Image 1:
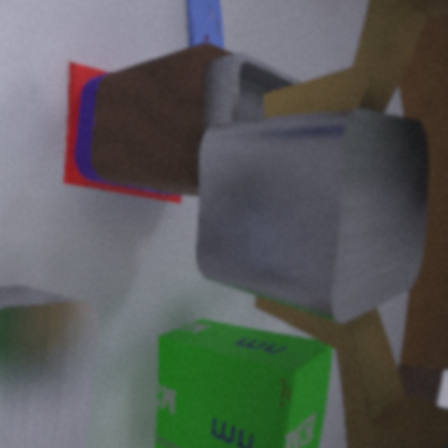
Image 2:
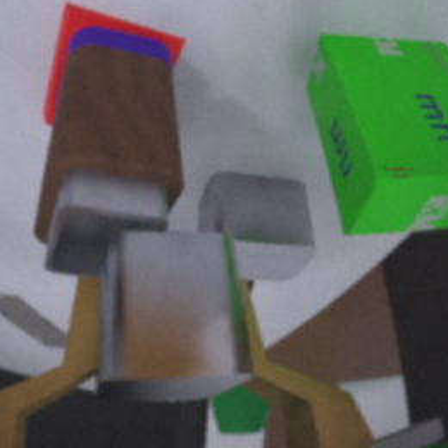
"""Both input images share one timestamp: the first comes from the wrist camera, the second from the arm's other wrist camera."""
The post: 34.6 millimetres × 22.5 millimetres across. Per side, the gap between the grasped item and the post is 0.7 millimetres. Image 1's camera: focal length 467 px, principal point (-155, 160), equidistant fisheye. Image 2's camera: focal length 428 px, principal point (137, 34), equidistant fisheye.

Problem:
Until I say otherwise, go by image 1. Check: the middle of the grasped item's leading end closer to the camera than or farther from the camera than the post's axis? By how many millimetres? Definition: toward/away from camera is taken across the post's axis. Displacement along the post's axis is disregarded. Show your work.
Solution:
Image 1: leading end at (264, 199), post at (280, 124)
Image 2: leading end at (160, 269), post at (100, 250)
Let g be the gap along the axis, d the offset away from image 1's camera, and s the offset downward in image 1
s ≈ 14.7 mm
In image 1 it looks -4.4 mm out along the axis: 0.82 g + 0.58 d - 0.05 s = -4.4
In image 2 it looks 4.4 mm out along the axis: 0.89 g - 0.46 d + 0.01 s = 4.4
Solving: g = 0.9 mm, d = -7.6 mm
Answer: 7.6 mm closer
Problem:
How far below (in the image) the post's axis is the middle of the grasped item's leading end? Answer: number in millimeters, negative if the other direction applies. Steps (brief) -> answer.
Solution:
Leading end at (264, 199), post at (280, 124)
Gap along the axis ≈ 0.9 mm
Pushed straight on, it lands at (261, 198)
Its miss has a component of 74.5 px down in the image
Scale that way ≈ 5.06 px/mm
Offset = 74.5 / 5.06 = 14.7 mm
Answer: 14.7
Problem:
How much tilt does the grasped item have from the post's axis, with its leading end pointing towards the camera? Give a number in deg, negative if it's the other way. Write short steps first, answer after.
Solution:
Leading end at (264, 199)
30 mm back along its center line: (389, 210)
If it were straight, that would be at (391, 209)
The difference has a component of 1.2 px closer to the camera
At about 2.05 px/mm, that's 1.2 / 2.05 = 0.6 mm
Its rear end leans asin(0.6 / 30) = 1° that way, so its leading end points farther from the camera
Answer: -1
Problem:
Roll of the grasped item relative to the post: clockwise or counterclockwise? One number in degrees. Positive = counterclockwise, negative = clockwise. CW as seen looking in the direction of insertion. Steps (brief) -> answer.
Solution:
Across its leading end, its midline runs from (258, 271) to (264, 125)
Matched to the post, that would run from (252, 271) to (270, 126)
So it's rolled about 9° counterclockwise
Answer: 9
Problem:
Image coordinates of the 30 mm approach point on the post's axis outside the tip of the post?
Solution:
(400, 114)
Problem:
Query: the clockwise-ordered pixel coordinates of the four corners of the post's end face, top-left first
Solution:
(232, 48), (319, 90), (315, 190), (228, 166)
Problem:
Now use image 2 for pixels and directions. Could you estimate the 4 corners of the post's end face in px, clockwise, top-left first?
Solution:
(60, 202), (173, 219), (129, 283), (42, 271)
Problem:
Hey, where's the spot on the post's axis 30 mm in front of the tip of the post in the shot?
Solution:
(94, 378)
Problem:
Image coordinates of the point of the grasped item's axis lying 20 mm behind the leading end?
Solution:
(163, 347)
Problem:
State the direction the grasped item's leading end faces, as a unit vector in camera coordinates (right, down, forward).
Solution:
[-0.01, -0.57, 0.82]
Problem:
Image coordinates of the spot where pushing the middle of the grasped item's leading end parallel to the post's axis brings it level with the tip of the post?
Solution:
(160, 266)
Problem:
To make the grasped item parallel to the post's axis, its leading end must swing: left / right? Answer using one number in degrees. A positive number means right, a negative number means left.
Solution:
0
